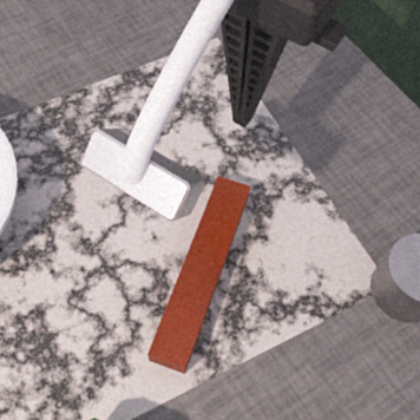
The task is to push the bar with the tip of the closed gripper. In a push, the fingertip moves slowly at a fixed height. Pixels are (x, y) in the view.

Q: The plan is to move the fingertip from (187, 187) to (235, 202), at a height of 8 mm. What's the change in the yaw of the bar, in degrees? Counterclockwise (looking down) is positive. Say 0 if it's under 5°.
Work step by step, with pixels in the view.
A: In the view, it goes mostly right.
The center of mass is at (202, 269).
The push's line passes above the center of mass.
Pushing right, above the center of mass, turns it clockwise.
Answer: -15
